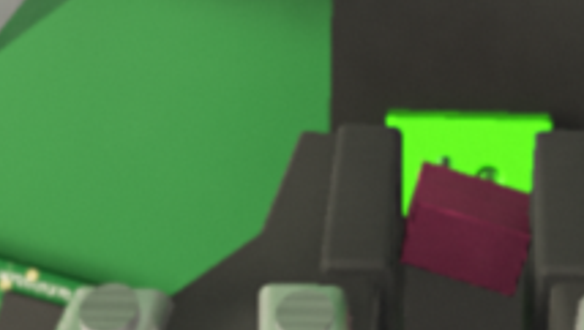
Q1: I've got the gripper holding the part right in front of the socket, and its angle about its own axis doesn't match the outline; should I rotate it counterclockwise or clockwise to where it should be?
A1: Rotate it 16° counterclockwise.
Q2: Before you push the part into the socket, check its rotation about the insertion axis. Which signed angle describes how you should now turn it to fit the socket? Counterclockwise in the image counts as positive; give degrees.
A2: +16°
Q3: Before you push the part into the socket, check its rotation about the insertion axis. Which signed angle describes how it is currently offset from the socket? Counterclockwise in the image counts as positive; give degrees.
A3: -16°
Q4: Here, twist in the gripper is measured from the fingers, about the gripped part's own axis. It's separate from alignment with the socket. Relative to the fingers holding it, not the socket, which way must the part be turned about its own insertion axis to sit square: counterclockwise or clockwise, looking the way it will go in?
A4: Counterclockwise
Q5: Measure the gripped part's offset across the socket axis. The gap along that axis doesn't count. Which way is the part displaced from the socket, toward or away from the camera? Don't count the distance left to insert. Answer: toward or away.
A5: toward
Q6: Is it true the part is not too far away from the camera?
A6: Yes
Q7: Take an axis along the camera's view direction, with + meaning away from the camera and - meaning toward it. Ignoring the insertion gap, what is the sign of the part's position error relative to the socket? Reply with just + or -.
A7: -
